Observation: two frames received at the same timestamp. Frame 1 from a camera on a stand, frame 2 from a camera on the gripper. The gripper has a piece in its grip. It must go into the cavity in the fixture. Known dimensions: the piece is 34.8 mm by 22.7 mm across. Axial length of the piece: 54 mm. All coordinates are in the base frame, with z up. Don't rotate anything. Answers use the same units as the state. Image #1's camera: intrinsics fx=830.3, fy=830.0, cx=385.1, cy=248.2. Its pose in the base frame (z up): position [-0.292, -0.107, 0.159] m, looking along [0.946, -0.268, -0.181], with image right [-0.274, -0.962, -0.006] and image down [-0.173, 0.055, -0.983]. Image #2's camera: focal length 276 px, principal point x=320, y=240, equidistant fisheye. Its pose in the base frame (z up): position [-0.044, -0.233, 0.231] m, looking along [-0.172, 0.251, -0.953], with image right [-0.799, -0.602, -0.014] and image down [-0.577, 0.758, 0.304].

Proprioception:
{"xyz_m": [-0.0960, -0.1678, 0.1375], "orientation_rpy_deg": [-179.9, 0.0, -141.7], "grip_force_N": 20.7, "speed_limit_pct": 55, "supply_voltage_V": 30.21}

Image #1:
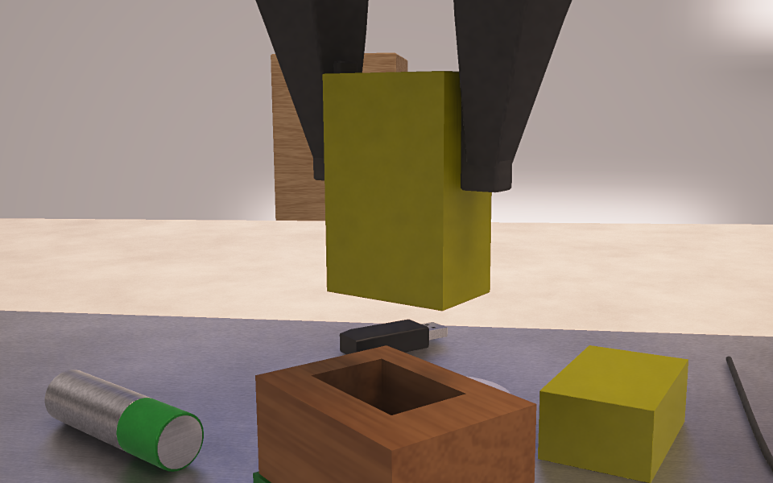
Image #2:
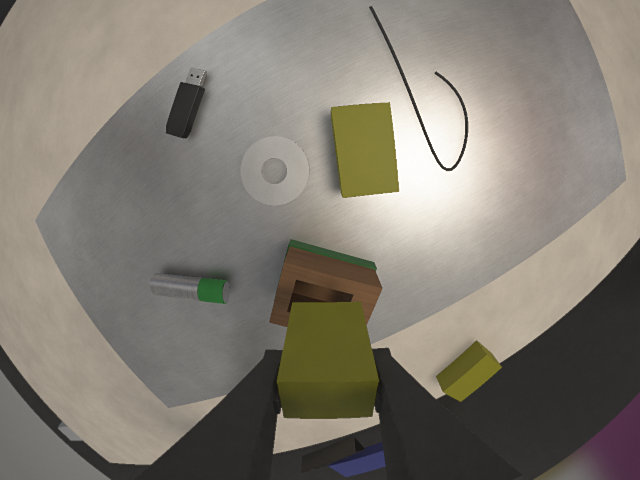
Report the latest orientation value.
[-179.9, 0.0, -141.7]
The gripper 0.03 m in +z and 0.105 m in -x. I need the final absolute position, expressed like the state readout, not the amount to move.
[-0.2010, -0.1678, 0.1675]
